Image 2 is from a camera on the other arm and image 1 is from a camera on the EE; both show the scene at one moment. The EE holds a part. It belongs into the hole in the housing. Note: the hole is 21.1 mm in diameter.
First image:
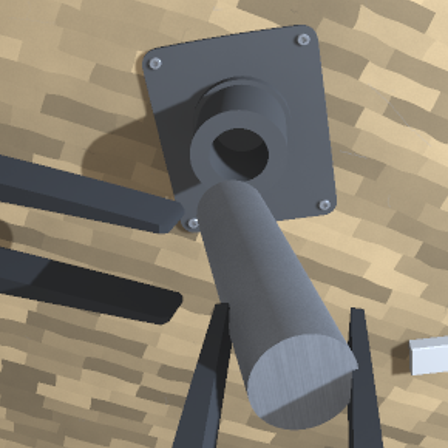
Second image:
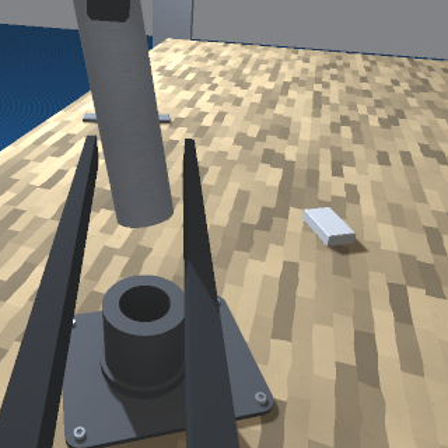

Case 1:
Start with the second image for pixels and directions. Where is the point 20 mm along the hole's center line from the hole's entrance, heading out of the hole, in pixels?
(145, 263)
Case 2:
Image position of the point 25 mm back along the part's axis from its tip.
(133, 148)
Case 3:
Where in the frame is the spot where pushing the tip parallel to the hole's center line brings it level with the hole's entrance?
(144, 304)
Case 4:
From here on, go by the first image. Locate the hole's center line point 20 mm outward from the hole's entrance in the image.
(236, 180)
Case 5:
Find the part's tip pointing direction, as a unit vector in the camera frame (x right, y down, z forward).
[-0.24, -0.53, 0.81]
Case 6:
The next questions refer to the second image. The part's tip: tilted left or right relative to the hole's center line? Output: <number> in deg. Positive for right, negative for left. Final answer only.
+9.7
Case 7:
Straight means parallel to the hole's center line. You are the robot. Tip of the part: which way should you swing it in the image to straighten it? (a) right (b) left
b
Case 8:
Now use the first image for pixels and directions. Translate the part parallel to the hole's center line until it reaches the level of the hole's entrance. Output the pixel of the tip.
(236, 155)
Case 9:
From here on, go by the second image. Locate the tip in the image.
(145, 215)
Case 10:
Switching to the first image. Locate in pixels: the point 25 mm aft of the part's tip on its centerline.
(243, 243)
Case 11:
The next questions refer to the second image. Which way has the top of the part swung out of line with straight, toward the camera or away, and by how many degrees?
Away from the camera, 10.4°
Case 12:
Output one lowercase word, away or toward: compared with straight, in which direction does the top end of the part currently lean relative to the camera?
away
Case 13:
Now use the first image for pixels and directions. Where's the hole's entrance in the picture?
(238, 155)
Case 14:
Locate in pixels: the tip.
(230, 213)
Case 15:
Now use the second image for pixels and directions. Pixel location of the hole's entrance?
(144, 302)
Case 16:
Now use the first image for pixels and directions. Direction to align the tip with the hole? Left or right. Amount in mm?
0.8 mm right
